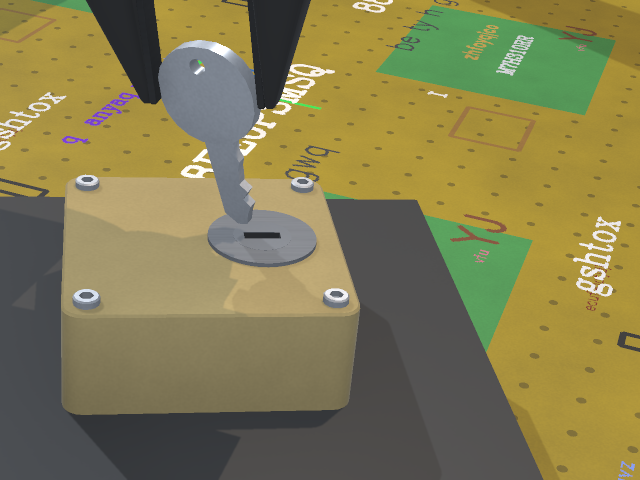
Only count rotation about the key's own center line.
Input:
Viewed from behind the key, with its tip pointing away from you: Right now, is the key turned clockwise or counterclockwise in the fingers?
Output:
clockwise
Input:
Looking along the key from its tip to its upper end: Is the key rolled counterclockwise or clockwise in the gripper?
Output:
counterclockwise
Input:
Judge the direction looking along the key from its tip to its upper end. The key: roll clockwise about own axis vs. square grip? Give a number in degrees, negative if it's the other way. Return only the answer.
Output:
-11
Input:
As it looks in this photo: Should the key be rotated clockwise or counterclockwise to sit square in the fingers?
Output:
counterclockwise
